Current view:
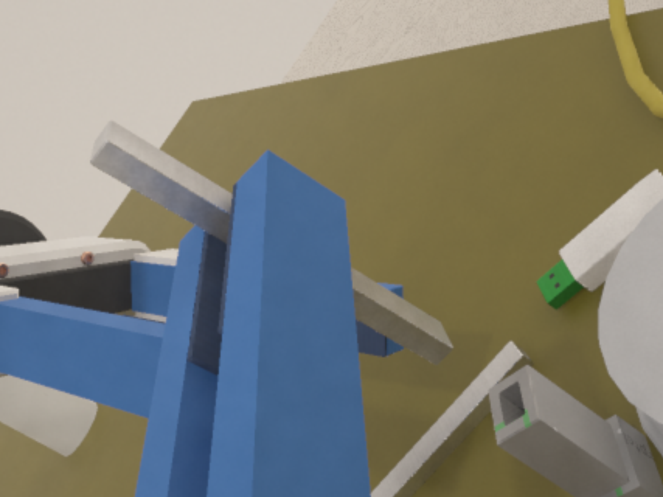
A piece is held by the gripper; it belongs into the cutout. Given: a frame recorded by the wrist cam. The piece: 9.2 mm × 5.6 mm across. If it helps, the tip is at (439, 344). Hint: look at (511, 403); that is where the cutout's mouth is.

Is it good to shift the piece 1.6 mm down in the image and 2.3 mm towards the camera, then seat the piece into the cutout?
Not yet. That move goes the wrong way. Swing the piece's tail end 3° up in the image and 5° away from the camera, pivoting on its tip. Turn it 13° clockwise, as seen from its tail end. Move the piece 1.6 mm down in the image and 2.3 mm away from the camera. Then guide it straight in.

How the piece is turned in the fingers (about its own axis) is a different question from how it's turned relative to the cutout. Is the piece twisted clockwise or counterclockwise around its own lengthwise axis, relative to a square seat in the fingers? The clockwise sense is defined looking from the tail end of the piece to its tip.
counterclockwise

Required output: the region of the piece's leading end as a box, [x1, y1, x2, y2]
[424, 322, 455, 367]

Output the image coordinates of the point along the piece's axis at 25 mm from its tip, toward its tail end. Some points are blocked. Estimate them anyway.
(352, 291)

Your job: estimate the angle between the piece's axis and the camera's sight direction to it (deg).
52

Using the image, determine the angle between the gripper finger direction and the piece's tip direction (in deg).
90

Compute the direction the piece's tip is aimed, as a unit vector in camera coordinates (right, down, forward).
[0.78, 0.50, 0.37]

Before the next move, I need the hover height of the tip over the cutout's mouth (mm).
25.7

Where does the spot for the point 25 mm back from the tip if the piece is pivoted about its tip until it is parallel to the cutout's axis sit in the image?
(352, 283)

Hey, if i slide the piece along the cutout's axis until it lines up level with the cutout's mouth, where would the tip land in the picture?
(521, 401)
